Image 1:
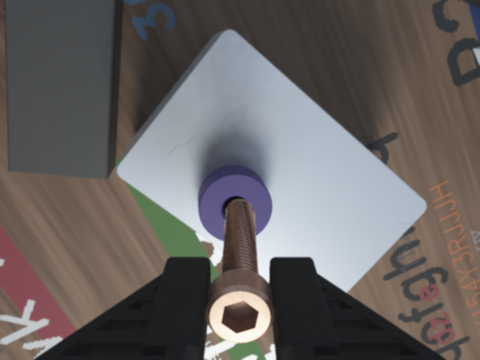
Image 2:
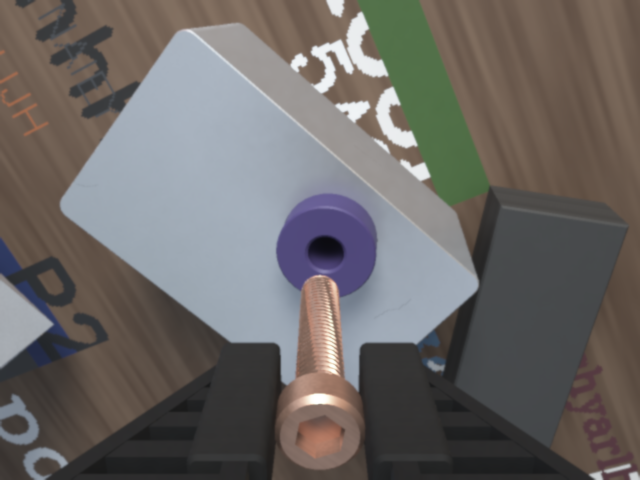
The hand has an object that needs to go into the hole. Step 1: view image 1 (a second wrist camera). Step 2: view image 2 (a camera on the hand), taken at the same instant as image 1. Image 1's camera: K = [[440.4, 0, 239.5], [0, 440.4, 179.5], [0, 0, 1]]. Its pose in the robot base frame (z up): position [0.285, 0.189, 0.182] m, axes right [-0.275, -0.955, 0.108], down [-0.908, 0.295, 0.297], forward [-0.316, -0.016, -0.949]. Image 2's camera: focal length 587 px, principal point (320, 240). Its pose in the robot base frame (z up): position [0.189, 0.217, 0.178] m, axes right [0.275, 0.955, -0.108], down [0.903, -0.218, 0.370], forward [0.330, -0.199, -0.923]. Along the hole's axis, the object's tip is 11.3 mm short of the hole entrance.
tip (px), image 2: (320, 291)
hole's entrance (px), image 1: (235, 209)
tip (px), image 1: (239, 211)
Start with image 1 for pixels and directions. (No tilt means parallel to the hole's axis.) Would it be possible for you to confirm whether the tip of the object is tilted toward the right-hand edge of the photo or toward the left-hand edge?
It is tilted toward the right-hand edge.
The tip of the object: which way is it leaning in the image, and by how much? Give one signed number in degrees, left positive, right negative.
-7°
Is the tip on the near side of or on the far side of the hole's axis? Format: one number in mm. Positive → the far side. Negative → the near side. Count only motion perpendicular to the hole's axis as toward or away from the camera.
-3.5
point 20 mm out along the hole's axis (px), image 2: (315, 295)
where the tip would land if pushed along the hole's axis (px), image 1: (235, 197)
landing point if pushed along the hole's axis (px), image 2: (325, 269)
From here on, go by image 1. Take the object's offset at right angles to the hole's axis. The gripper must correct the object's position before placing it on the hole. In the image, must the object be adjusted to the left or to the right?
To the left
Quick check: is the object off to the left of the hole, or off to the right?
It's off to the right.
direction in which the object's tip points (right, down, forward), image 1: [0.00, -0.34, 0.94]
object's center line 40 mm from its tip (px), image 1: (239, 295)
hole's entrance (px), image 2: (325, 254)
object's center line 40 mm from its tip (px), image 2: (320, 407)
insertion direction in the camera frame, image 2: [0.11, -0.37, 0.92]
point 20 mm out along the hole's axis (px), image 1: (243, 236)
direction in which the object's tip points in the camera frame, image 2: [0.00, -0.34, 0.94]
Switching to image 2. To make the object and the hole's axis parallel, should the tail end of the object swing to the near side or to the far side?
far side
